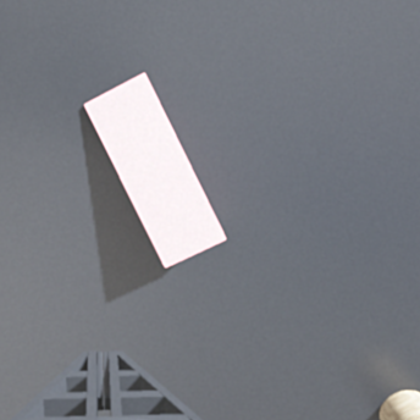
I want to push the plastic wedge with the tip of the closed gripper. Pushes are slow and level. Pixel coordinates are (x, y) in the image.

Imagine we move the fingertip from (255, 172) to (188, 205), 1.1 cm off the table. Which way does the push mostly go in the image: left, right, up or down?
left

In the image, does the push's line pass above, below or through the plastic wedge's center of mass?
Below it

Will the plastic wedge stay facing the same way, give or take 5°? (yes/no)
no
